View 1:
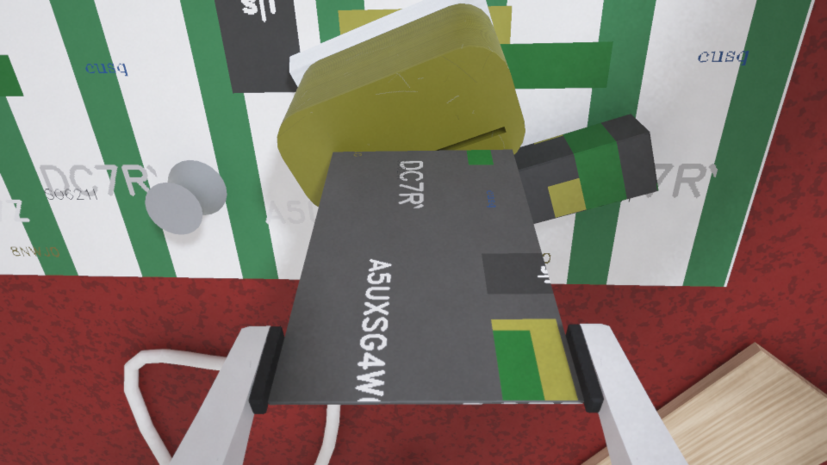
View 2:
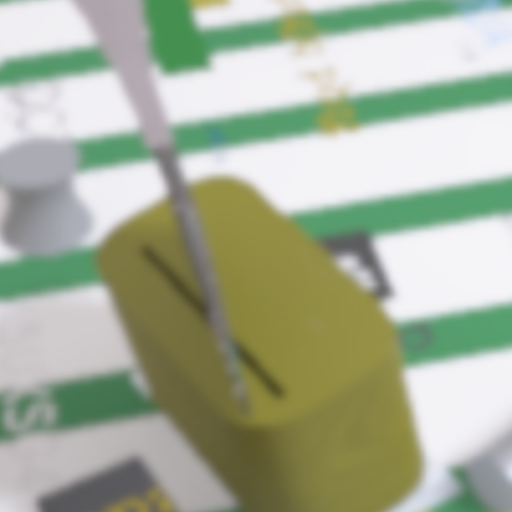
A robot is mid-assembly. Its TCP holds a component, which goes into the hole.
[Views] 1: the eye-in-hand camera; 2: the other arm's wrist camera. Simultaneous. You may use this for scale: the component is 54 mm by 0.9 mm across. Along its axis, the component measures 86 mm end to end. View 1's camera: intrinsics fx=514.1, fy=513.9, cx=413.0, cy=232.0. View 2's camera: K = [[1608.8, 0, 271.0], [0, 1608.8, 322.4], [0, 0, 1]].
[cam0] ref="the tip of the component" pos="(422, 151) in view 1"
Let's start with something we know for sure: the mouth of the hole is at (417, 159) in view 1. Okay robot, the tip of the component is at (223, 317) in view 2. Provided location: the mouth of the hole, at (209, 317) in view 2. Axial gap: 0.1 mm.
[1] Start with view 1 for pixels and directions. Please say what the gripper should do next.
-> Roll the component 21° counterclockwise, as seen from its back end. Move the component 1.4 mm left and 2.8 mm to the far side. Then push it straight in.
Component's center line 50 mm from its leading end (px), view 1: (423, 262)
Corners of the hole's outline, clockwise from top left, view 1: (337, 184), (503, 126), (505, 132), (339, 189)
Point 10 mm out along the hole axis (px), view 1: (417, 177)
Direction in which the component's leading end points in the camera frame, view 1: [0.01, -0.62, 0.78]
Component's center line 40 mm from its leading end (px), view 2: (171, 167)
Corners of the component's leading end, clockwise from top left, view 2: (200, 234), (204, 233), (250, 411), (245, 412)
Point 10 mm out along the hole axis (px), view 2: (196, 282)
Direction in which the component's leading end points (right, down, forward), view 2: [0.21, 0.67, 0.71]
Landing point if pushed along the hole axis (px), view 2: (224, 318)
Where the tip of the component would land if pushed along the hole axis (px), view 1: (422, 151)
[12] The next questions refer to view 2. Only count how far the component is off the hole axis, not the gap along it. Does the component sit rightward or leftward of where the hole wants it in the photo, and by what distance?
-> Rightward, 2.7 mm
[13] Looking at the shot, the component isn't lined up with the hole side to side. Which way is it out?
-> Right
